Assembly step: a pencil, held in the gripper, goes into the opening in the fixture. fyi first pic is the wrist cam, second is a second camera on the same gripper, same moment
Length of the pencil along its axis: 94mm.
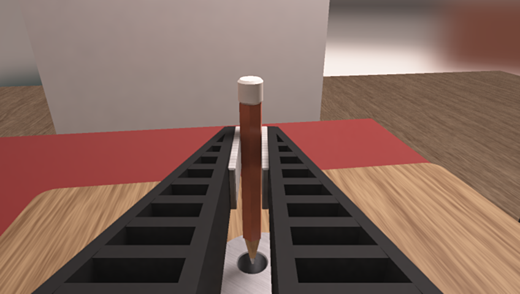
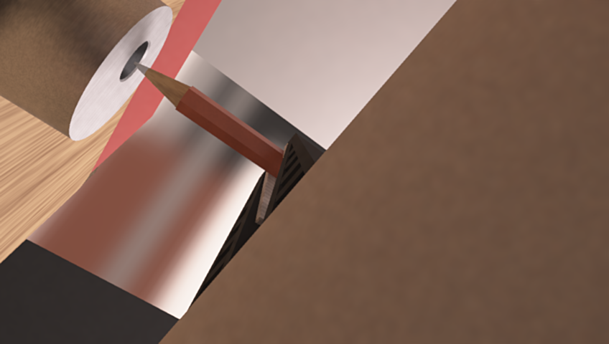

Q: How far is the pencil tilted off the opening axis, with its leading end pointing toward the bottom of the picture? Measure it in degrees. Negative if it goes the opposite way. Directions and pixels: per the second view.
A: 0

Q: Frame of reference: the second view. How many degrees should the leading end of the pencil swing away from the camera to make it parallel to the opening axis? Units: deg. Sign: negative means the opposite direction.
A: 0

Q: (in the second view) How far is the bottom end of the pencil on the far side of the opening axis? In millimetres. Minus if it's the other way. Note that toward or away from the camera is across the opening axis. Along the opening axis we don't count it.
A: -0.9

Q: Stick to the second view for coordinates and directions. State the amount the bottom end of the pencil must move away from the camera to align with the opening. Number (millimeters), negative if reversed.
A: +0.9

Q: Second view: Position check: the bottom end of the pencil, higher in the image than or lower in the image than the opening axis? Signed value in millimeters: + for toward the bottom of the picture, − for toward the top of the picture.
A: +0.6
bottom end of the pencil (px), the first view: (252,263)
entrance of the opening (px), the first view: (252,261)
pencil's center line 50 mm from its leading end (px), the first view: (251,177)
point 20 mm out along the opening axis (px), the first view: (251,230)
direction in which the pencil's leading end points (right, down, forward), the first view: [0.00, 0.91, 0.42]
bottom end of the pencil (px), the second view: (134,62)
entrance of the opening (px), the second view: (135,61)
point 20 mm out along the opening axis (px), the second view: (189,99)
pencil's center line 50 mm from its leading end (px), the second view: (263,152)
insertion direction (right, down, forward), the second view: [-0.79, -0.56, -0.26]
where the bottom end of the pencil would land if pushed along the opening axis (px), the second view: (133,62)
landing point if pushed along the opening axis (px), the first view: (252,263)

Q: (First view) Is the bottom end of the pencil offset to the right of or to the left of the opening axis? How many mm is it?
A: right, 0.2 mm
